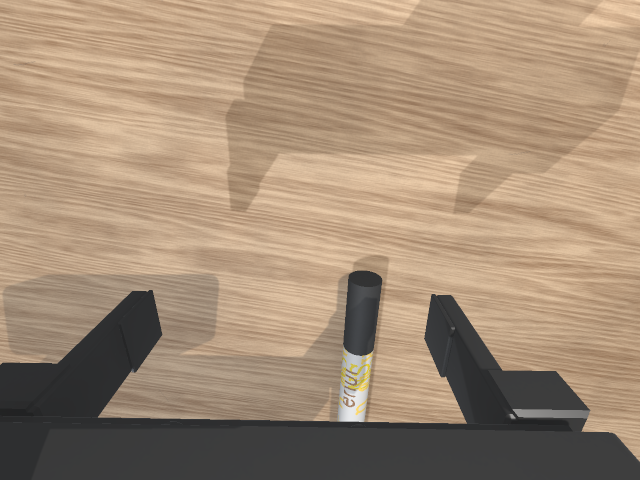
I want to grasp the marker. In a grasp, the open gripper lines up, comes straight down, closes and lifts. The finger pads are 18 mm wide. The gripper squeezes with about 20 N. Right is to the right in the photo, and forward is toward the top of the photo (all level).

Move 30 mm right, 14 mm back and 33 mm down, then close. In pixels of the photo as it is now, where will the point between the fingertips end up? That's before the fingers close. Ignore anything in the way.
(366, 296)

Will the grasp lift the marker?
No.

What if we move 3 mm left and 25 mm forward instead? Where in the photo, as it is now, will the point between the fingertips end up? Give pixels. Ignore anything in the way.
(279, 248)

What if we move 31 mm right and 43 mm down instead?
(366, 259)
